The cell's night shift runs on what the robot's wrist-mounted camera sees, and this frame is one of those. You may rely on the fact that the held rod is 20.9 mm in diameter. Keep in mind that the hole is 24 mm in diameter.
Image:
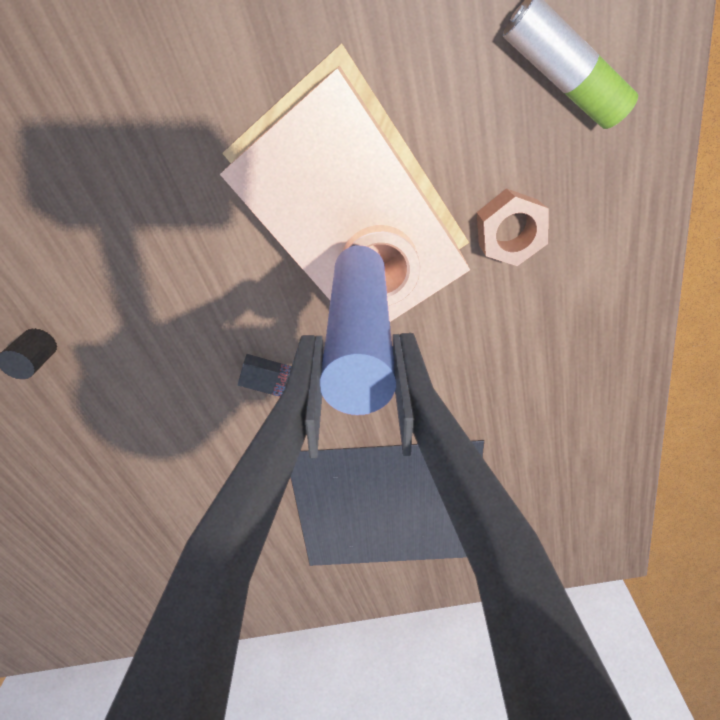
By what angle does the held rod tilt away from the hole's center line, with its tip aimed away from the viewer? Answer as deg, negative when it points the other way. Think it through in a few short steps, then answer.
If it were straight, the held rod would be seen about 23° from end-on
It's seen about 23° from end-on
Its rear end leans 23 - 23 = 0°
Answer: 0
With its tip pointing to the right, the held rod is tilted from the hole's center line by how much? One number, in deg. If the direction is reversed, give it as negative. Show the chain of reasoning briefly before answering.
Tip at (359, 269)
50 mm back along its center line: (358, 329)
If it were straight, that would be at (361, 329)
The difference has a component of 2.8 px to the left
At about 3.03 px/mm, that's 2.8 / 3.03 = 0.9 mm
Its rear end leans asin(0.9 / 50) = 1° that way, so its tip points to the right
Answer: 1
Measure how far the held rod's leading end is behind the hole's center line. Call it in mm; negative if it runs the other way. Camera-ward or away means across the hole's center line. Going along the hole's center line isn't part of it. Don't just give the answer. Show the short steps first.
Tip at (359, 269), hole at (380, 271)
Gap along the axis ≈ 11.4 mm
Pushed straight in, it lands at (359, 259)
Its miss has a component of 14.0 px toward the viewer
Scale that way ≈ 2.13 px/mm
Offset = 14.0 / 2.13 = 6.6 mm
Answer: -6.6
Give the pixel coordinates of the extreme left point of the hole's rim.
(353, 273)
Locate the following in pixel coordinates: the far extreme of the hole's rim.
(382, 295)
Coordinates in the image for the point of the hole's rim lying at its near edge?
(378, 245)
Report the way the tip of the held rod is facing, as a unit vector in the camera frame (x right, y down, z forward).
[0.00, -0.56, 0.83]
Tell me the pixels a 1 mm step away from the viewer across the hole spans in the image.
2.1
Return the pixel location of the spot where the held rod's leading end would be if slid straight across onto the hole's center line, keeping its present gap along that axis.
(381, 282)
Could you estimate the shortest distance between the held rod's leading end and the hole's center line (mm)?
11.1
